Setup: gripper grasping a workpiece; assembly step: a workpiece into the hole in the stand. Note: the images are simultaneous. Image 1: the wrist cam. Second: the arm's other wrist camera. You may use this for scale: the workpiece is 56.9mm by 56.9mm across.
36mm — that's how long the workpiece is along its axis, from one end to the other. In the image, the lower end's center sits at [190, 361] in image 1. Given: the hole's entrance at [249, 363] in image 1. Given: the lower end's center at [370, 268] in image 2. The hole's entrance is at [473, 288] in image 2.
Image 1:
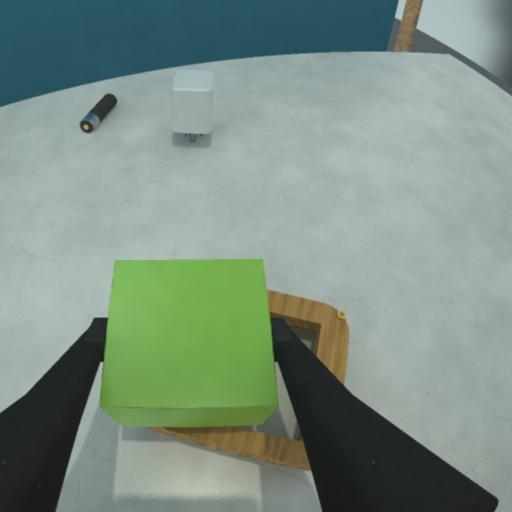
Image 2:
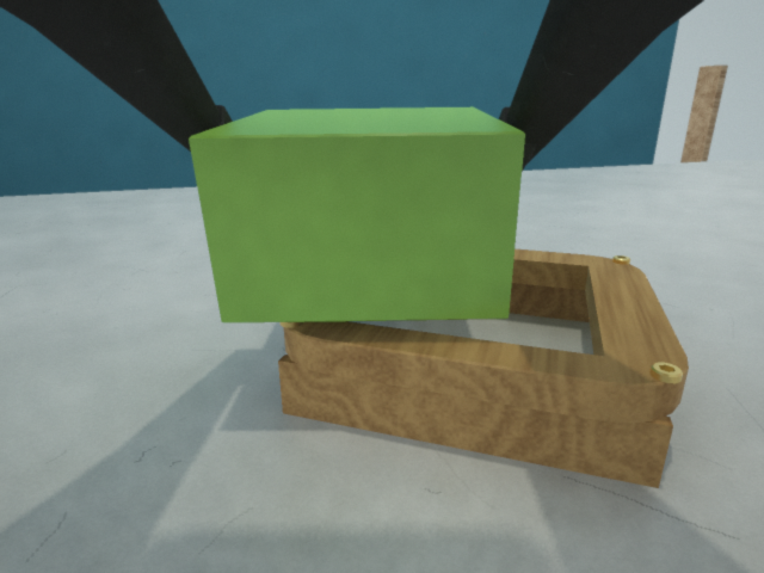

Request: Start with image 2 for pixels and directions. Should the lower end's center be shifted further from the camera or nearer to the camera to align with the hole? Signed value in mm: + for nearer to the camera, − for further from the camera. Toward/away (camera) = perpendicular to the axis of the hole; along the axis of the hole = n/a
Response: -3
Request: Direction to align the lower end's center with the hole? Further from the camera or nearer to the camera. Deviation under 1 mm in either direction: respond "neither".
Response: Further
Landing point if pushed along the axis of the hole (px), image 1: [190, 366]
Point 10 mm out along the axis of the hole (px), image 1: [253, 354]
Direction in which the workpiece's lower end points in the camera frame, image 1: [0.02, 0.60, 0.80]
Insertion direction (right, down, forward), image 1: [0.00, 0.65, 0.76]
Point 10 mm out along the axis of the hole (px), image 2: [476, 250]
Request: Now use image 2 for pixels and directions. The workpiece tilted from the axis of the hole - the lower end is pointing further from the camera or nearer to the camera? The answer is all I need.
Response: Further
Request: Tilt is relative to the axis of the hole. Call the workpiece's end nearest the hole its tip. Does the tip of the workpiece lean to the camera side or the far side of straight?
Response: It leans to the far side, by 4°.
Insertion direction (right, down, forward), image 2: [-0.01, 0.94, 0.35]
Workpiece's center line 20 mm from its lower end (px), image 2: [367, 189]
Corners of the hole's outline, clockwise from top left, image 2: [320, 317], [398, 248], [588, 265], [604, 356]
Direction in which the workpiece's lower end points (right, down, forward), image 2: [0.01, 0.91, 0.41]
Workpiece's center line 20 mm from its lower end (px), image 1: [189, 344]
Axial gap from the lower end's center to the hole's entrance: 5 mm
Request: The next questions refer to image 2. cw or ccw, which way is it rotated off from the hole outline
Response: ccw
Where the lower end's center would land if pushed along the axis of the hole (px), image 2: [371, 289]
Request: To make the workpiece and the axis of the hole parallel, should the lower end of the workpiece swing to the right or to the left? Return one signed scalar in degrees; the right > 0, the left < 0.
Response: -1
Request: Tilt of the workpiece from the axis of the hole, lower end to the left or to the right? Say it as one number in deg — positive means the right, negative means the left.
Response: 1
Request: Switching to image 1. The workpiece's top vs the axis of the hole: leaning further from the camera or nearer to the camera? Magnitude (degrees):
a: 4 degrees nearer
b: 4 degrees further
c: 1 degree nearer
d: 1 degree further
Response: a
